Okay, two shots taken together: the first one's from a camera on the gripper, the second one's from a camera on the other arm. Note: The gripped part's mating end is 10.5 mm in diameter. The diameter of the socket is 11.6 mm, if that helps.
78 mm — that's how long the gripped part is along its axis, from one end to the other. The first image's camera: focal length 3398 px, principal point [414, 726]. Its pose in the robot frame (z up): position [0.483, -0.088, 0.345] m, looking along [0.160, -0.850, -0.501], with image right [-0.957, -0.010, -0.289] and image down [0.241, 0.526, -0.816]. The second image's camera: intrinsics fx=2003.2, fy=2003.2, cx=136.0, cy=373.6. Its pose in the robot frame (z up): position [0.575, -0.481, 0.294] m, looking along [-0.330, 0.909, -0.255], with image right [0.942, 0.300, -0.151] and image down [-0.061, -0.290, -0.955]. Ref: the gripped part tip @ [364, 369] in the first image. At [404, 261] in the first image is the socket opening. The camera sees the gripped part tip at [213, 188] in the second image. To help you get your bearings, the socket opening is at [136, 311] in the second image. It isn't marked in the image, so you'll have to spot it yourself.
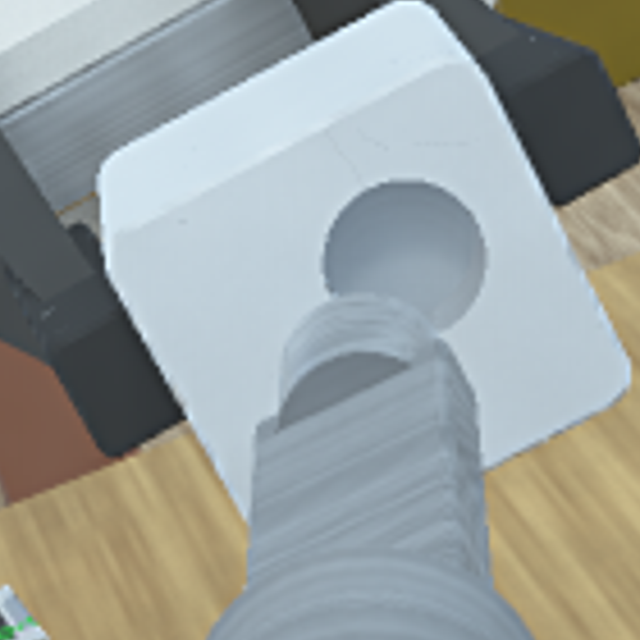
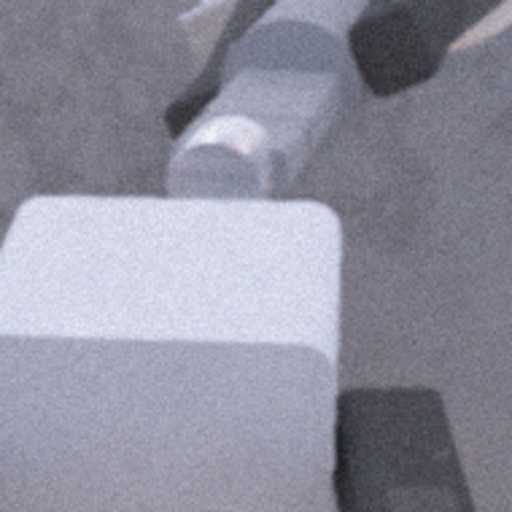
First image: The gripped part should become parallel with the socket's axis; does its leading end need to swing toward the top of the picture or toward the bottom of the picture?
down
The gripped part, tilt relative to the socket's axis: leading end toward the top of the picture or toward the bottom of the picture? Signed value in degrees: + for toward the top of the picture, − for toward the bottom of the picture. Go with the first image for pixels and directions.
8
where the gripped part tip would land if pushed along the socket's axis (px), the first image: [329, 275]
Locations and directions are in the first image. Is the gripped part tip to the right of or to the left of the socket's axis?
left
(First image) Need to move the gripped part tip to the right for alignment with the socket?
yes
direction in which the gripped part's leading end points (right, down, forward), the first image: [-0.02, -0.46, 0.89]
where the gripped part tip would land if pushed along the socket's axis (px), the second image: [190, 296]
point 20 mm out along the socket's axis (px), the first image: [435, 323]
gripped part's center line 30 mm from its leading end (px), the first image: [367, 570]
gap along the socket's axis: 28.6 mm
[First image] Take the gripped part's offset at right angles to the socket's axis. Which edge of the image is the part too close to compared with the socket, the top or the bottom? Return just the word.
bottom
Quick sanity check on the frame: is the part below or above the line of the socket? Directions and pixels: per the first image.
Below
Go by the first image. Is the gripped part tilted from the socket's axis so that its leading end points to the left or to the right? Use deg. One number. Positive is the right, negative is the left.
5
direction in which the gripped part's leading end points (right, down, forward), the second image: [-0.24, 0.35, -0.91]
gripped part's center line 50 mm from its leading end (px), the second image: [294, 85]
